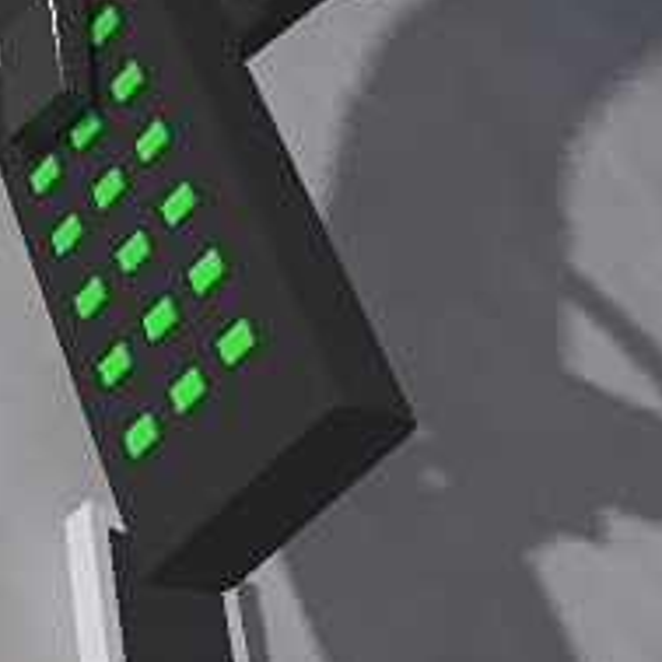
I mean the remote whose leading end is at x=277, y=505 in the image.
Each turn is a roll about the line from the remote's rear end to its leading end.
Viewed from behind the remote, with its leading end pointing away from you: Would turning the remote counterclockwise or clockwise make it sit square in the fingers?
clockwise
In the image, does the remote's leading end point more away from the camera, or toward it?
toward
